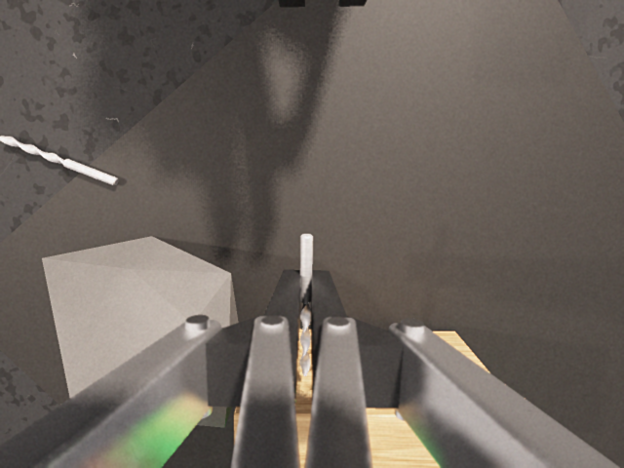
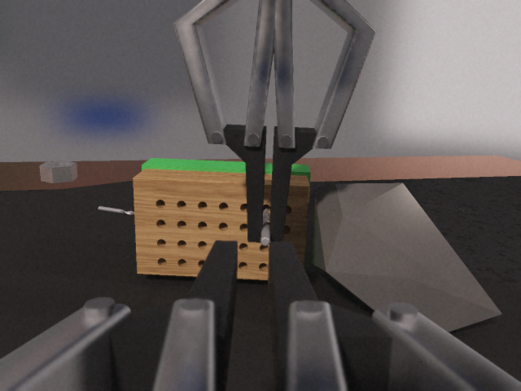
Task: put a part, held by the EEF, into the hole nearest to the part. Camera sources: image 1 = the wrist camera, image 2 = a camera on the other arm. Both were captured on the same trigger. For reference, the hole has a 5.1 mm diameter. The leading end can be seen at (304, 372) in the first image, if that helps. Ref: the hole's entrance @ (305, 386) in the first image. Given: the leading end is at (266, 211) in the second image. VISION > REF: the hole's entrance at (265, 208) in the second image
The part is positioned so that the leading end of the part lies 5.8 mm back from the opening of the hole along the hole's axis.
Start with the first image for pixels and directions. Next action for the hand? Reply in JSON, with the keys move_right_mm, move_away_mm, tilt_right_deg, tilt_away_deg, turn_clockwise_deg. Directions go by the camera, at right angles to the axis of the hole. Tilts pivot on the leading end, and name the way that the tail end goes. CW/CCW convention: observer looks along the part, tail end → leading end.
{"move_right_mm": 0.5, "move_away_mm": 0.2, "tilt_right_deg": 0, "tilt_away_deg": 4, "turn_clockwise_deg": 0}
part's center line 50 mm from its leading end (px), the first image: (306, 238)
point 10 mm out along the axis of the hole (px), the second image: (265, 214)
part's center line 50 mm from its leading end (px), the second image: (265, 241)
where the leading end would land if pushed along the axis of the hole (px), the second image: (266, 208)
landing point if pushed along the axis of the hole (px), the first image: (304, 387)
